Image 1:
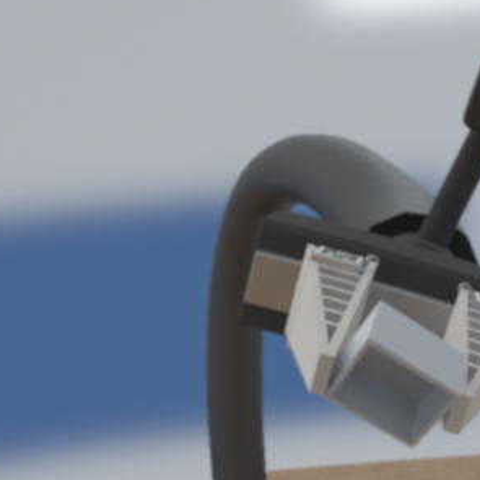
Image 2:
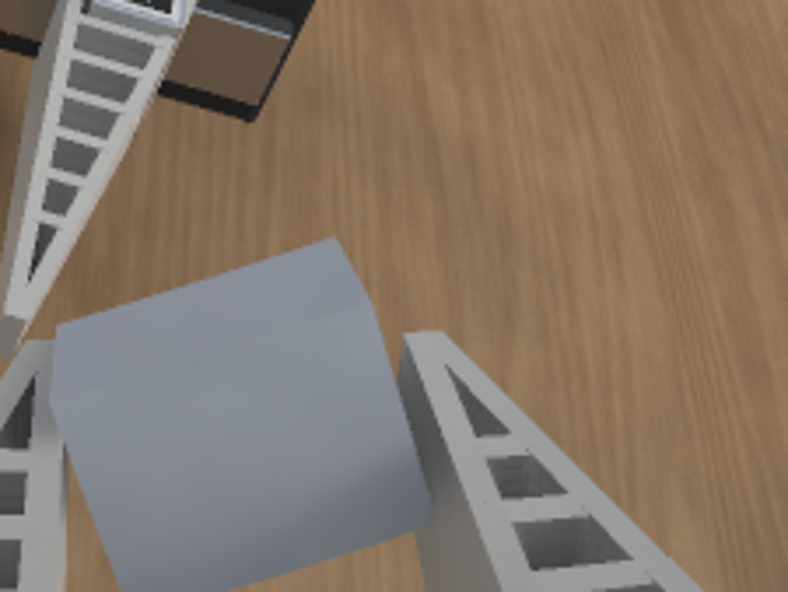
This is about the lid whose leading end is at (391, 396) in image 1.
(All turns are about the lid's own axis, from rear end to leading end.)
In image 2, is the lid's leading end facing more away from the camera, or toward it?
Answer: away
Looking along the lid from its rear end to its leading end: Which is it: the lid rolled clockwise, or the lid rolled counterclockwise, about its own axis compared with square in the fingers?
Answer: counterclockwise
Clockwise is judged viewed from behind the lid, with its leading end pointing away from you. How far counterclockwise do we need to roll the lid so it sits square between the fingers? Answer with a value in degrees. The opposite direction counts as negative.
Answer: -18
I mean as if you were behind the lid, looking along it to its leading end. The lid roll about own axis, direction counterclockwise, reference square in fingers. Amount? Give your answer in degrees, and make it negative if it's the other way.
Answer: 18
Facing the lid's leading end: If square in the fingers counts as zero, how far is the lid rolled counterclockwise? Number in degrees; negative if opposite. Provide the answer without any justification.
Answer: -18
